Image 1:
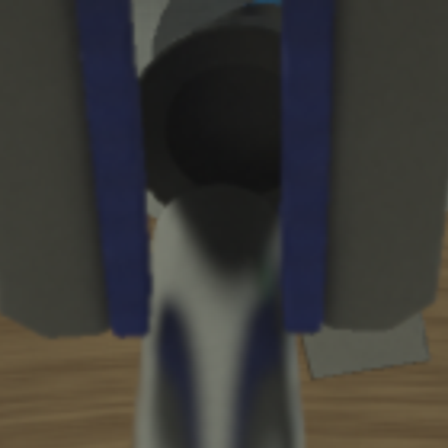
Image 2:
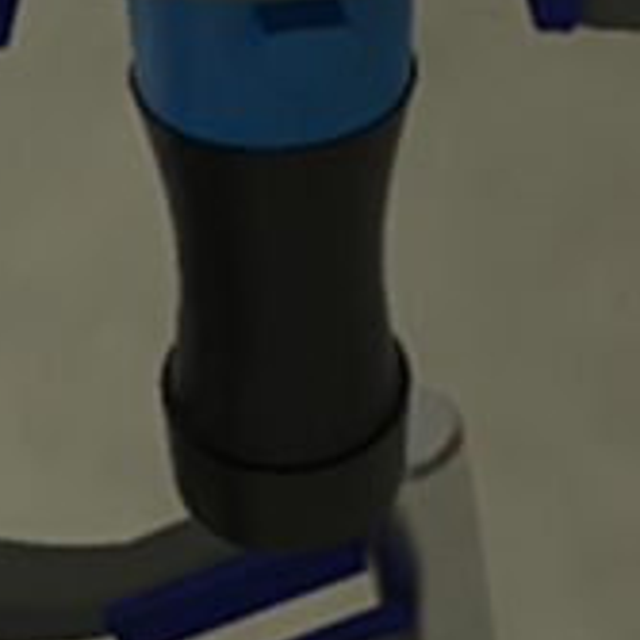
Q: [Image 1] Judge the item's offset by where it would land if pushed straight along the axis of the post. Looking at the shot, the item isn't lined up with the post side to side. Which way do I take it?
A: Left

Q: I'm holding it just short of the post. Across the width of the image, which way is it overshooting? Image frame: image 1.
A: To the right.

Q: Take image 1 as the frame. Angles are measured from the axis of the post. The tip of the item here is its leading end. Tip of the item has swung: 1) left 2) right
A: 1

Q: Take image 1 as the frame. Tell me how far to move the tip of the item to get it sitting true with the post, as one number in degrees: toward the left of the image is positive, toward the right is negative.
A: -5.1°

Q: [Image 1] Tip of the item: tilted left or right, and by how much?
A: Left by 5.1°

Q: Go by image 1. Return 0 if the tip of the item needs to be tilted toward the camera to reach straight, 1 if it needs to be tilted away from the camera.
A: 1

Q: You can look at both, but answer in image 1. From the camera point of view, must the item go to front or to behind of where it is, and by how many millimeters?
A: To behind, 7 mm
